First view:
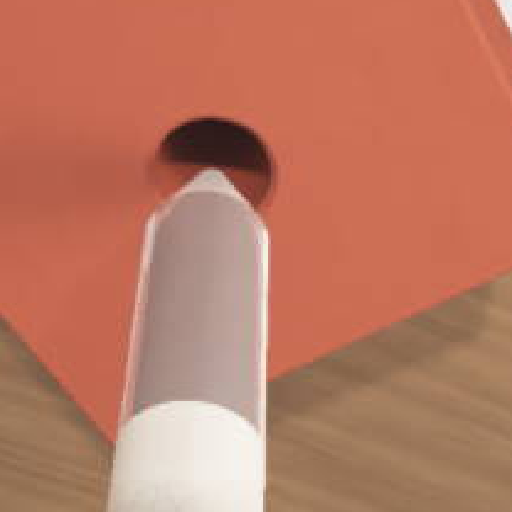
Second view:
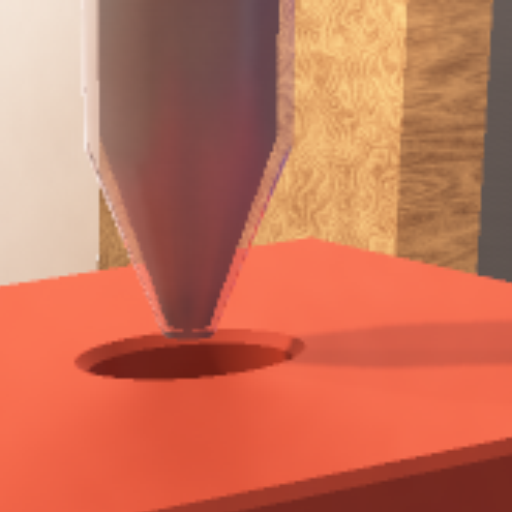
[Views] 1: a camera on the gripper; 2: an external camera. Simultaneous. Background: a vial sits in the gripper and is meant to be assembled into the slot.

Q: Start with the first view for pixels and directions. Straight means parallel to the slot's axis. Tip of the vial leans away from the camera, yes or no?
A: No
